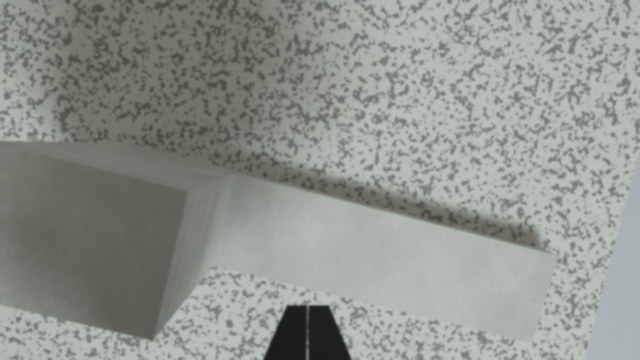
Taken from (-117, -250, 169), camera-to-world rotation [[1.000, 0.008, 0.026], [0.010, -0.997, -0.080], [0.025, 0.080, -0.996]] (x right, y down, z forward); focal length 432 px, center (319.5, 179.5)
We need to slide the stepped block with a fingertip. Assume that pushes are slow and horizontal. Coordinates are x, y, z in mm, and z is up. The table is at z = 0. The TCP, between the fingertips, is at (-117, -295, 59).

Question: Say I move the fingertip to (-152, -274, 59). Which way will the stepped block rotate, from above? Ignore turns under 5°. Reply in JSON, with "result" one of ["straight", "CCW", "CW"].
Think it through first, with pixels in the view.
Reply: The push goes from (307, 314) to (169, 237).
In the view, it goes mostly left.
The center of mass is at (223, 230). Projected to the push's height, it's at (199, 254).
The push's line passes through the center of mass.
Pushing left, through the center of mass, slides it with almost no turn.
Answer: {"result": "straight"}
